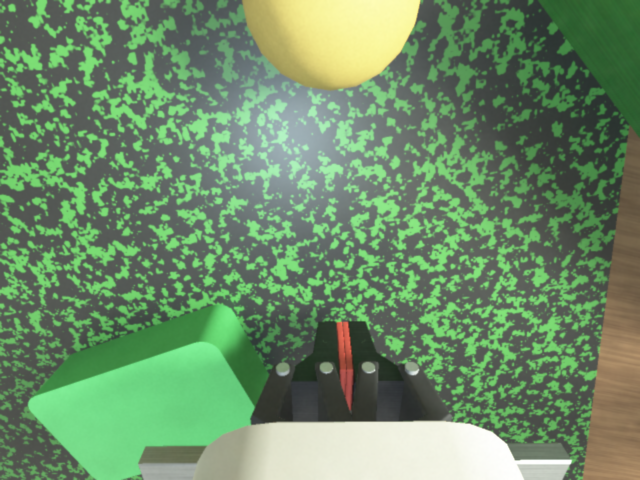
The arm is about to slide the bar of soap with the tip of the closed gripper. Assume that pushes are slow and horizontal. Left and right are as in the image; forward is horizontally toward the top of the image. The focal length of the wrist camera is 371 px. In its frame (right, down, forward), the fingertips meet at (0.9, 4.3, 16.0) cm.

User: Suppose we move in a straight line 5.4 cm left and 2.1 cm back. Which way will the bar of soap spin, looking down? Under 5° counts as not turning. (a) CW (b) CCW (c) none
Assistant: c
